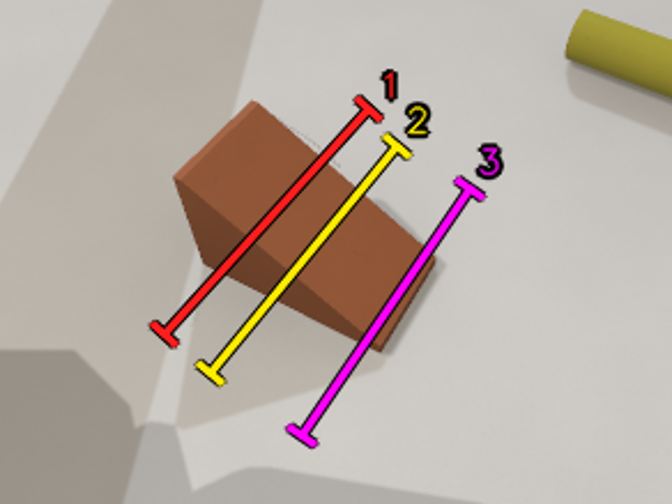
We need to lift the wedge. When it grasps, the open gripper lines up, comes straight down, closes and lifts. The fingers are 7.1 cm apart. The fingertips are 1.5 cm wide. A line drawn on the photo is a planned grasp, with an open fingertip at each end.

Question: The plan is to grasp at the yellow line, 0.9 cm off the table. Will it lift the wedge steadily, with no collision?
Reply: Yes.
